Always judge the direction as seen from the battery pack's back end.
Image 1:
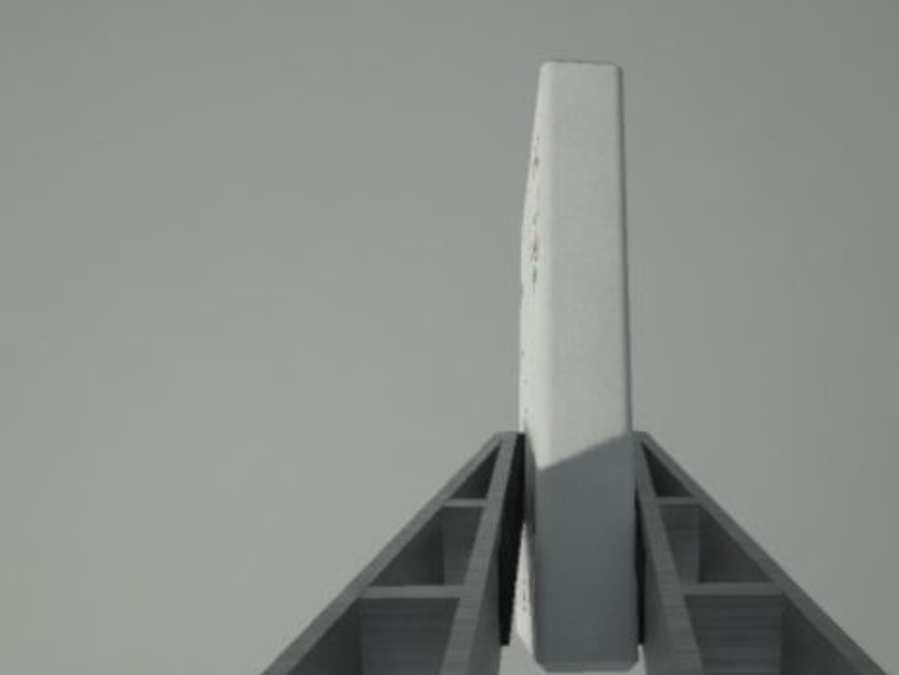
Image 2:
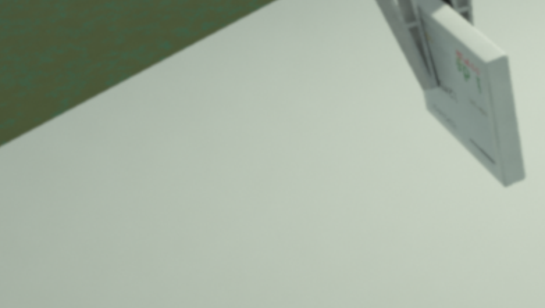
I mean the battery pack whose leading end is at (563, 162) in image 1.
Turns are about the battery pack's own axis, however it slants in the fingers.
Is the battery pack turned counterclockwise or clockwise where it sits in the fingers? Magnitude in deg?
6° clockwise
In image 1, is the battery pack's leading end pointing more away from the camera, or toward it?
Away
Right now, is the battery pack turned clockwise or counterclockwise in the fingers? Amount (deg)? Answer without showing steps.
6° clockwise
